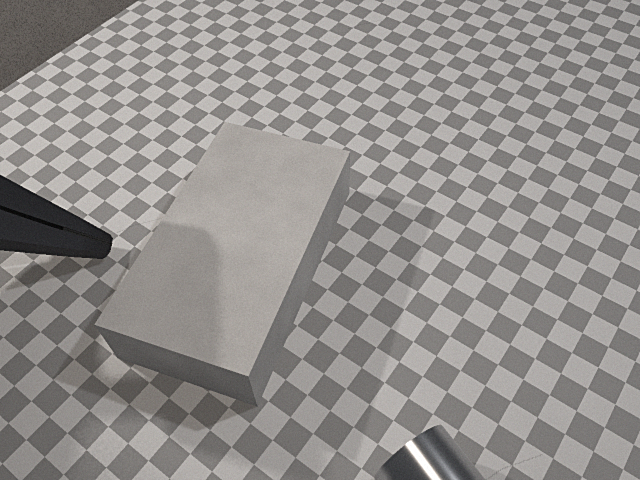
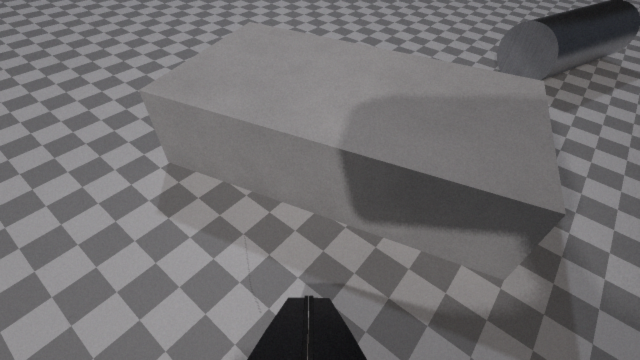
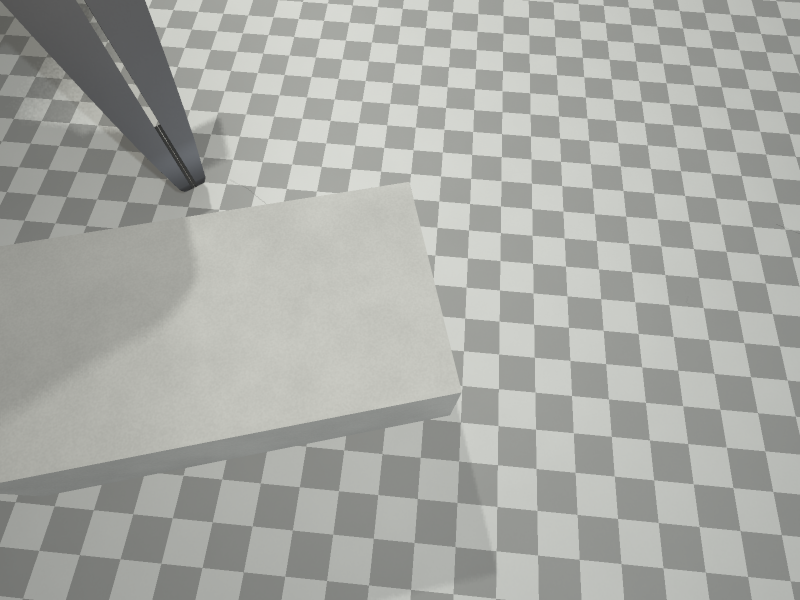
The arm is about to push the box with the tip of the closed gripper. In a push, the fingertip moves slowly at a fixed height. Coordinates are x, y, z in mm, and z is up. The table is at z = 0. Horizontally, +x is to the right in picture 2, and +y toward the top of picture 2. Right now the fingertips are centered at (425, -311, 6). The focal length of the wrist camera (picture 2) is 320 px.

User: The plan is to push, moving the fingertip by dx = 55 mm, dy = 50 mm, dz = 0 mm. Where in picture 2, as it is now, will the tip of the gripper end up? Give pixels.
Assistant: (438, 193)

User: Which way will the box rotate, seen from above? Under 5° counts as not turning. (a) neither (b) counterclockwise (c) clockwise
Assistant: b
